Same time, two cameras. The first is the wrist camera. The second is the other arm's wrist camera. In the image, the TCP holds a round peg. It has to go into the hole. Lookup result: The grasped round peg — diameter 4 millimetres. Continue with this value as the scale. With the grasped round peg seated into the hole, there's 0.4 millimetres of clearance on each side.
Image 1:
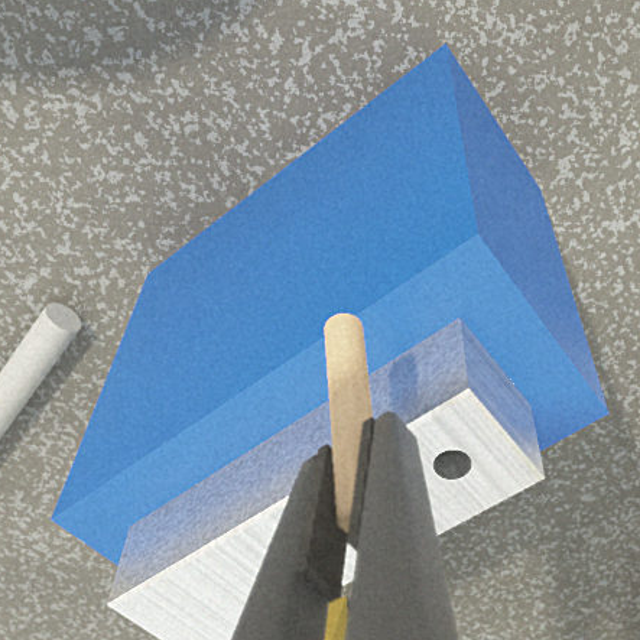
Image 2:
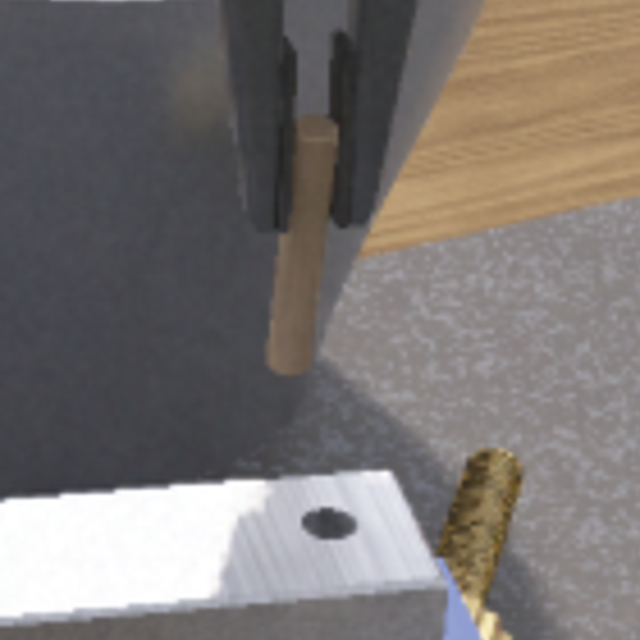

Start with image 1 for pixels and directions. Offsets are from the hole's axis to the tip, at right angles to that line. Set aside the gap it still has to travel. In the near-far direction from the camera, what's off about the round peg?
It's too near the camera.
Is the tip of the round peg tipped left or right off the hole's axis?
left
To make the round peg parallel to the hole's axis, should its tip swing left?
no
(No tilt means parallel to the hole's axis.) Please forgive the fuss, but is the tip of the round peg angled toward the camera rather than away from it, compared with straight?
Yes
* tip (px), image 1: (343,327)
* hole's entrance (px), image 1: (452,464)
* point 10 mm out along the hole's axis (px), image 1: (457,522)
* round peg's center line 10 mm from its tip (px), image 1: (349,392)
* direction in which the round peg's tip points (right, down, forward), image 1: [-0.13, -0.76, 0.64]
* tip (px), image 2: (288,363)
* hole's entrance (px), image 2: (329,524)
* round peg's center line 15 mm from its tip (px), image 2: (303,231)
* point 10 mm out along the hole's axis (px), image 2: (336,423)
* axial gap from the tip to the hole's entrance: 1.3 mm
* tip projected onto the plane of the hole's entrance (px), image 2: (287,376)
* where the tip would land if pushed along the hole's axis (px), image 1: (344,320)
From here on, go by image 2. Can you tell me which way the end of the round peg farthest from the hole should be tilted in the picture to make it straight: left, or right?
Left
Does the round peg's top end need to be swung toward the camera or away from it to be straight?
The top end needs to be swung away from the camera.
